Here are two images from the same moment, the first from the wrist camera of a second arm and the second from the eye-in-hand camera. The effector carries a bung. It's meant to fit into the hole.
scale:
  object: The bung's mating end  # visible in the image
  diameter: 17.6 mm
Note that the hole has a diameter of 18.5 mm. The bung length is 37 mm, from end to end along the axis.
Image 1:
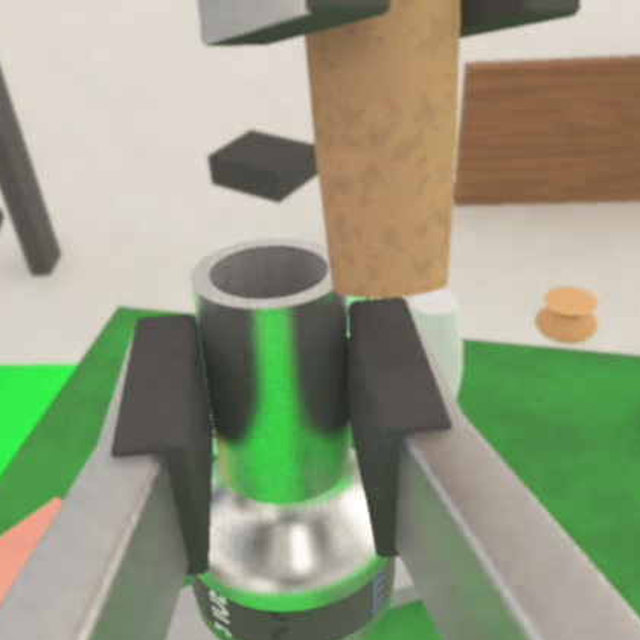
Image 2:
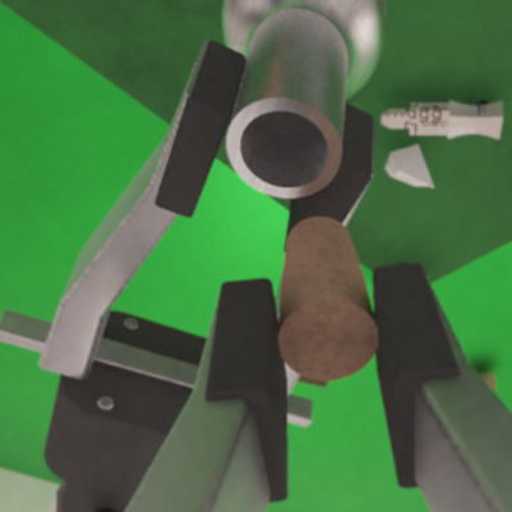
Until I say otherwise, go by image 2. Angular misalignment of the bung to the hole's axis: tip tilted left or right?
left
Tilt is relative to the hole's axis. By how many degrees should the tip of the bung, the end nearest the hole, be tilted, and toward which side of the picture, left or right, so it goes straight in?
4° to the right
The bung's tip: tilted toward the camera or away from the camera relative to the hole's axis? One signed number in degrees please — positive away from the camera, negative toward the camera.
15
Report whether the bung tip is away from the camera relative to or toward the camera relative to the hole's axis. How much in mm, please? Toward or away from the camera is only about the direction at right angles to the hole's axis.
away, 20.9 mm
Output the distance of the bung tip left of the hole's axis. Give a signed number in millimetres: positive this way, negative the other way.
-10.1
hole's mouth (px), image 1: (268, 270)
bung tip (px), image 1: (389, 284)
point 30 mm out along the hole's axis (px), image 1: (251, 60)
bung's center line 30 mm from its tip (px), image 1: (381, 34)
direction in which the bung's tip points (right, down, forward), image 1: [0.07, 0.93, 0.36]
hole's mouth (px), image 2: (284, 151)
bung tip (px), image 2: (319, 247)
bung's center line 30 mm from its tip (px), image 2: (326, 320)
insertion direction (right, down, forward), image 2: [0.04, -0.79, 0.62]
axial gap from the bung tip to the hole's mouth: 4.7 mm
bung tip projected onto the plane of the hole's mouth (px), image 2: (320, 233)
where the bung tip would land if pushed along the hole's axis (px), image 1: (388, 315)
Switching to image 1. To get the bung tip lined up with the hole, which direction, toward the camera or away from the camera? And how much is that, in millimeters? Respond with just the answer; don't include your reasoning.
away, 15.5 mm
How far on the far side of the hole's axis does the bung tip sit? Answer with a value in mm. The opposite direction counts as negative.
-15.5
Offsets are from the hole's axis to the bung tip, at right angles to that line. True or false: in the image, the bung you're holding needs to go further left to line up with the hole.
True
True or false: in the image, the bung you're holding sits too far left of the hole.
False
